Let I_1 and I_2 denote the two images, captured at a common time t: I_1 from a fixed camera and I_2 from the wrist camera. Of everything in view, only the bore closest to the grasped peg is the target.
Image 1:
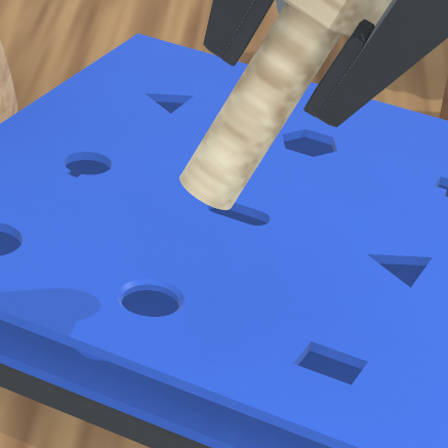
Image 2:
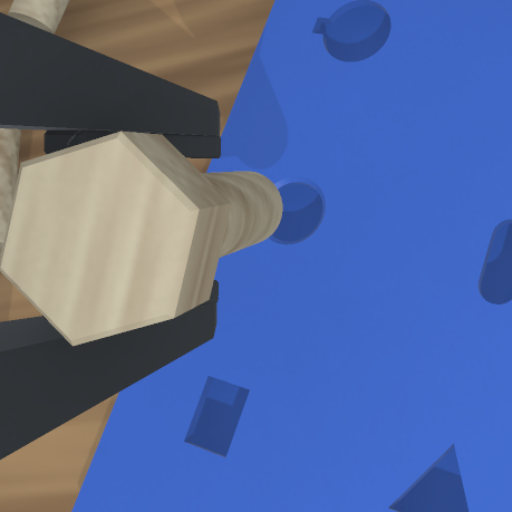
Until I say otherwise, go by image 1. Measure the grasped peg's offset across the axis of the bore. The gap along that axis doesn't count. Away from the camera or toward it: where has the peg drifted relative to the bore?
Away from it
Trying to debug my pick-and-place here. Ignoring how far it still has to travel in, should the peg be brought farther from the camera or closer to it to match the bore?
Closer
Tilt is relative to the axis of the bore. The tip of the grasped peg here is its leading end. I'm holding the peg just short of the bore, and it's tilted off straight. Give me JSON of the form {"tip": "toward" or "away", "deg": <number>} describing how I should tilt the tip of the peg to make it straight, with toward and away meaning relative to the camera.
{"tip": "away", "deg": 7}
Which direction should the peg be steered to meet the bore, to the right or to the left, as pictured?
It should be steered to the left.
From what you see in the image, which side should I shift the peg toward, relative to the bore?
The left
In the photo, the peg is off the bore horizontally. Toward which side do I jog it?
The left side
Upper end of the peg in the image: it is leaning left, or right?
right
